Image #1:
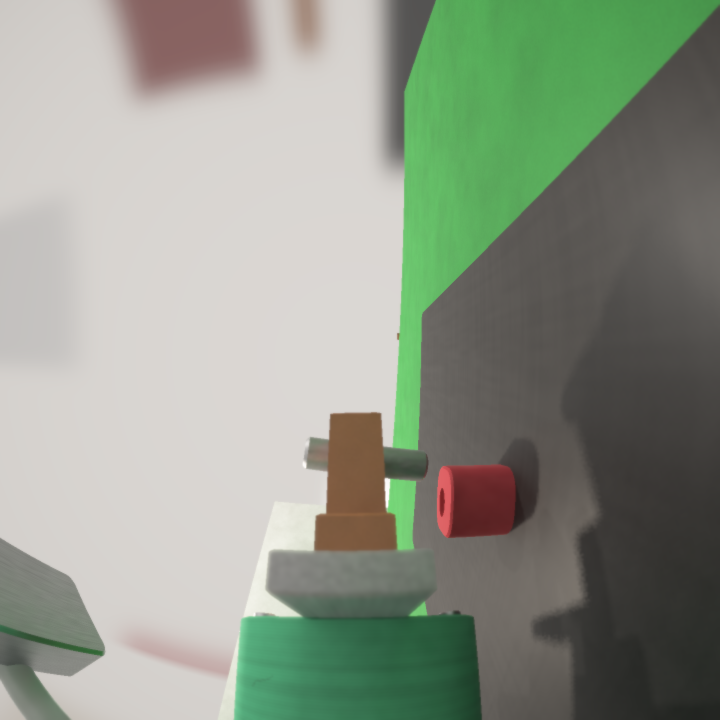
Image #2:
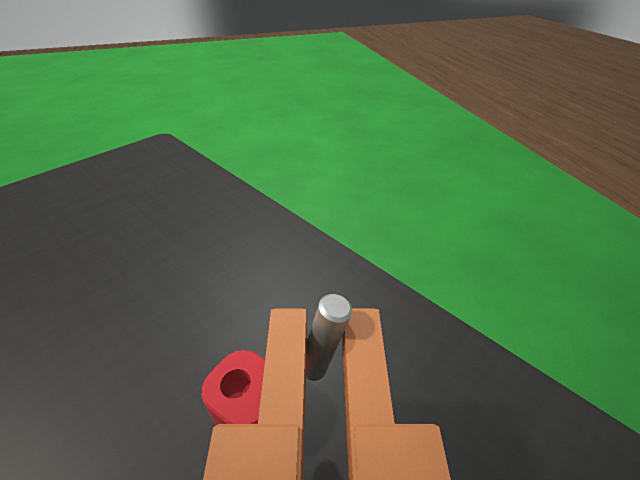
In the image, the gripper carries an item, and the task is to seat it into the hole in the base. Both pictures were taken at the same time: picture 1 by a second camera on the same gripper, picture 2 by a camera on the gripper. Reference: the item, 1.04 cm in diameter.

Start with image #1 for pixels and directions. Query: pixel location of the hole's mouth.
(441, 502)
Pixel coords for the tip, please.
(424, 466)
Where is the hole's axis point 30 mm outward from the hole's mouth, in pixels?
(367, 502)
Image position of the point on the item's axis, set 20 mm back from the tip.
(364, 460)
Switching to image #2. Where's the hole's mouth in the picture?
(235, 383)
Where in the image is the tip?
(312, 368)
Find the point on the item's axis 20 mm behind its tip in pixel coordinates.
(323, 340)
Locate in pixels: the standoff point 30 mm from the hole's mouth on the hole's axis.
(221, 341)
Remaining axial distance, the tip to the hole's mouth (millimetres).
11.3 mm
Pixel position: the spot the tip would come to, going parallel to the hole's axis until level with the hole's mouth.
(312, 382)
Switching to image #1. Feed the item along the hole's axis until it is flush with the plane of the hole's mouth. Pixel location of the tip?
(457, 466)
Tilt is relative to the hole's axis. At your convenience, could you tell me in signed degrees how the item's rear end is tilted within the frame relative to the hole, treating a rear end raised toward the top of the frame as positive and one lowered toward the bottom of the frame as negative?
+4.3°
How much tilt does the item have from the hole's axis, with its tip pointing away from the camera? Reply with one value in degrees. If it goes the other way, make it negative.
10.6
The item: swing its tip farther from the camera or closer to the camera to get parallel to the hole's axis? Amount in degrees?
10.6° closer
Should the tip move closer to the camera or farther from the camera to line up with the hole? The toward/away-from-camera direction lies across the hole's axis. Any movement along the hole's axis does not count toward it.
Farther
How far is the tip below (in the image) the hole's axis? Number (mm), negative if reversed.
-13.4
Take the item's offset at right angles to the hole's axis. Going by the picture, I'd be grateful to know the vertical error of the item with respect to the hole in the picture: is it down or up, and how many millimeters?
Up, 13.4 mm
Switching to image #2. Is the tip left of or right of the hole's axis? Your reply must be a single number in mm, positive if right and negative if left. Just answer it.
29.5
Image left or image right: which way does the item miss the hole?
Image right
